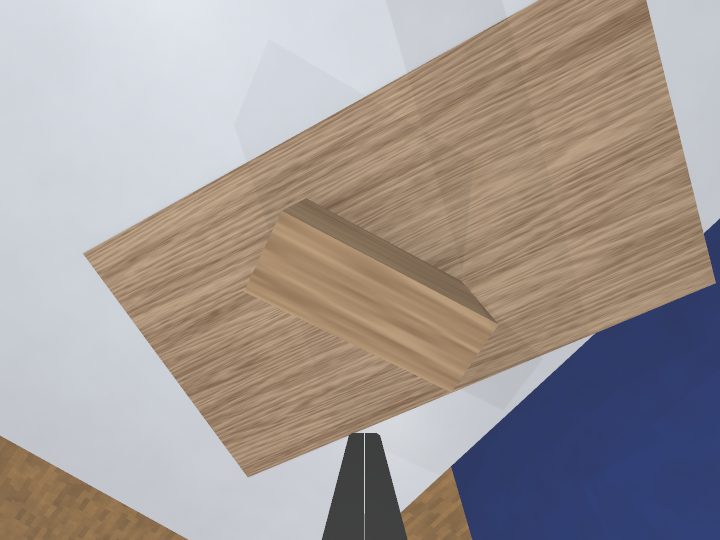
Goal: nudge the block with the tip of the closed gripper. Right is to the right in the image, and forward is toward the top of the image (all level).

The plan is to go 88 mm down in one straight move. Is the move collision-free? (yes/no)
yes
